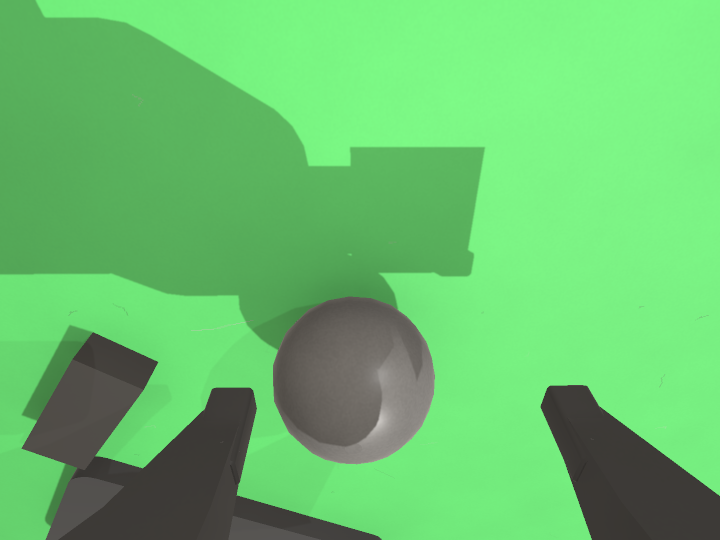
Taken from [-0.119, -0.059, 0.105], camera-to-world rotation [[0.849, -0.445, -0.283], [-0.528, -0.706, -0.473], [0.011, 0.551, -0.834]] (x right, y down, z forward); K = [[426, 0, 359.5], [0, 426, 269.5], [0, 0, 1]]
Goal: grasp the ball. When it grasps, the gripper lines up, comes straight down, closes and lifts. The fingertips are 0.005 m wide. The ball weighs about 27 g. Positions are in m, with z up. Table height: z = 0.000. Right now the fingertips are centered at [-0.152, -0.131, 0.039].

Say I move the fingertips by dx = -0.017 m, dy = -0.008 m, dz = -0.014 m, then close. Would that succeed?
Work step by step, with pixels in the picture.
Open fingertips: [236, 396] and [473, 394]
Their height above the table: 0.025 m
Way in: clear.
The fingers overlap it by 0.019 m from their tips.
Width at the pads: 0.042 m
Once gripped, the pads press on it about 15° from head-on.
Weight: about 27 g
Center of mass: [353, 376], 0.004 m horizontally from the middle of where it's gripped
The pads can hold that.
Answer: Yes

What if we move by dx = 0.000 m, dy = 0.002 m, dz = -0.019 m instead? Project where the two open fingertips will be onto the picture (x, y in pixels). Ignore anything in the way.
[263, 336] and [513, 334]

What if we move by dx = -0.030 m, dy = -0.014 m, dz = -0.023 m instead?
[221, 399] and [435, 398]
